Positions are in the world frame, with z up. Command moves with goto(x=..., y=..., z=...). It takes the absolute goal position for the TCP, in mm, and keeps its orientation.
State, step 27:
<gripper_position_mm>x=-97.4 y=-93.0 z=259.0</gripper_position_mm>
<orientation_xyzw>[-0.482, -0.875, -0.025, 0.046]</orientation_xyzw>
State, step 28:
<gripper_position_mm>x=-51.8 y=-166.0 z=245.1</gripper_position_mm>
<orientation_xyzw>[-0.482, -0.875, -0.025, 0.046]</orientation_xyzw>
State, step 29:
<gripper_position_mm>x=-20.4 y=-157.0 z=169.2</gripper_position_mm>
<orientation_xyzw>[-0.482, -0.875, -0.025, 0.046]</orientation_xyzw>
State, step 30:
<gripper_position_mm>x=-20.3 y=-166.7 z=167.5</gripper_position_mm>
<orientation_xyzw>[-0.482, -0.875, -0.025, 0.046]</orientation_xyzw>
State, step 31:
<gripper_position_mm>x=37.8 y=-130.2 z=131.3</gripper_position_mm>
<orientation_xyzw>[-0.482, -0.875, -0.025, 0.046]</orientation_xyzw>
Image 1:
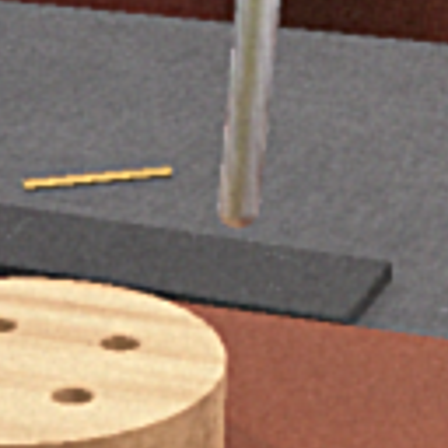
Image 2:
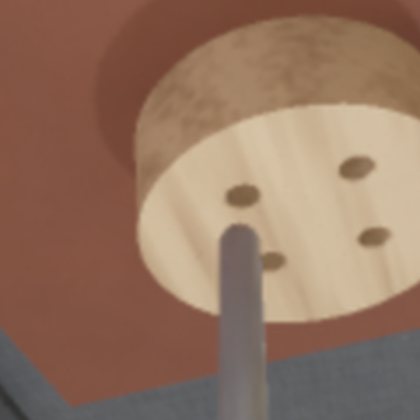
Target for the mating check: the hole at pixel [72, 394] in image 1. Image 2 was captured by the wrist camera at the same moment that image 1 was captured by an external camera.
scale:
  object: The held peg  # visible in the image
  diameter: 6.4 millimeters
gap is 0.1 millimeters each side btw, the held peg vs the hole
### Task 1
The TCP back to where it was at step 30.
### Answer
goto(x=-20.3, y=-166.7, z=167.5)
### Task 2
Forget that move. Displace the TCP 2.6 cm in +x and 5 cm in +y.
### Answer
goto(x=63.8, y=-80.2, z=131.3)
